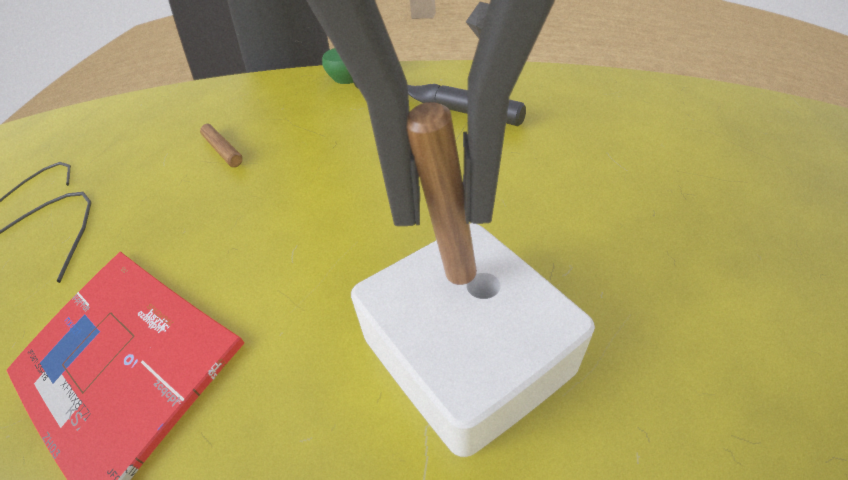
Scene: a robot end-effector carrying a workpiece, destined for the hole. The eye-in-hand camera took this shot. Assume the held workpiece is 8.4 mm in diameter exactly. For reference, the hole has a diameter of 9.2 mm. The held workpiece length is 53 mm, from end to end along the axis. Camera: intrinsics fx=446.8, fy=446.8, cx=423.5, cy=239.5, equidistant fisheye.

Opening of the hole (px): (483, 285)
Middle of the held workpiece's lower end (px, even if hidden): (461, 273)
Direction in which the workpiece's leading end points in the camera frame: [0.18, 0.58, 0.79]
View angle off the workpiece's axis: 32°
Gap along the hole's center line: 3 mm
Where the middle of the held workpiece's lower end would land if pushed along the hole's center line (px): (461, 280)
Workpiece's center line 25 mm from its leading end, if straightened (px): (459, 200)
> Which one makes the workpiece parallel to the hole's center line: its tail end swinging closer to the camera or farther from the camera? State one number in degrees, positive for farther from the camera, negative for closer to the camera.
+9
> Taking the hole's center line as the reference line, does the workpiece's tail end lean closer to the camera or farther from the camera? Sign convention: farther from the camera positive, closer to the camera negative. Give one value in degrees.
-9
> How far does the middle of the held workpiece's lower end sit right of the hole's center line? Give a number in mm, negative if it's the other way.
-6
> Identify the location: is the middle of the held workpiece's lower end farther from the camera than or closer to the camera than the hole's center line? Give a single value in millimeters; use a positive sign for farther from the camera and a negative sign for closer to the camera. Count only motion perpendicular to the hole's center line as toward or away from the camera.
+2
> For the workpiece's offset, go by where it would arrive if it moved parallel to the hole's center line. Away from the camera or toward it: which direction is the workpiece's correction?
Toward the camera.
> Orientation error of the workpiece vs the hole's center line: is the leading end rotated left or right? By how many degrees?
5° right
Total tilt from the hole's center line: 11°
